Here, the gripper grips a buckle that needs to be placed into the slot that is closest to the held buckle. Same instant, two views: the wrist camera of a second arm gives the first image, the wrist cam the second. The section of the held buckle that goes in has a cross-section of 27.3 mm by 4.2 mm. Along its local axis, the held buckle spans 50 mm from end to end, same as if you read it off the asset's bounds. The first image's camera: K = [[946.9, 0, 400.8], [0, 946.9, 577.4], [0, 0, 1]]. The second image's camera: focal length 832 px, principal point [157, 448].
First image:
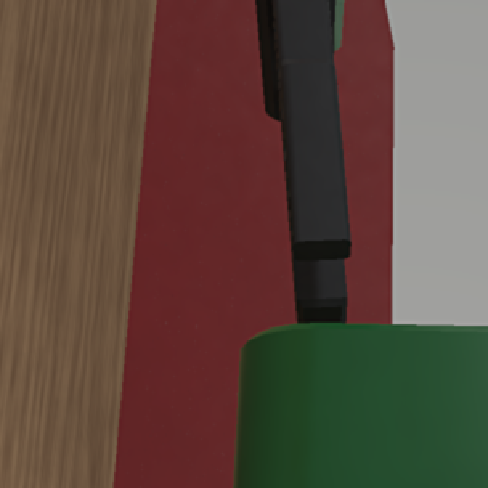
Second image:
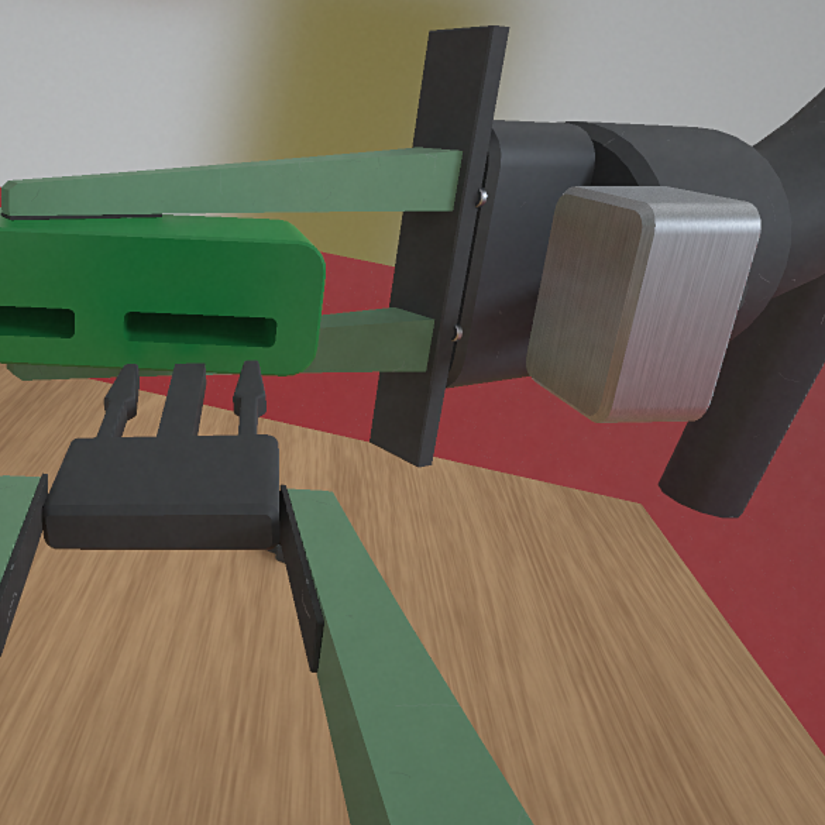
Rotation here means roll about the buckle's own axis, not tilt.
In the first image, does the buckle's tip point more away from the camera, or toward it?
Toward
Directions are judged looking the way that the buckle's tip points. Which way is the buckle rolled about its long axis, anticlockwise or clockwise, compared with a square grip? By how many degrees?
Anticlockwise, 7°
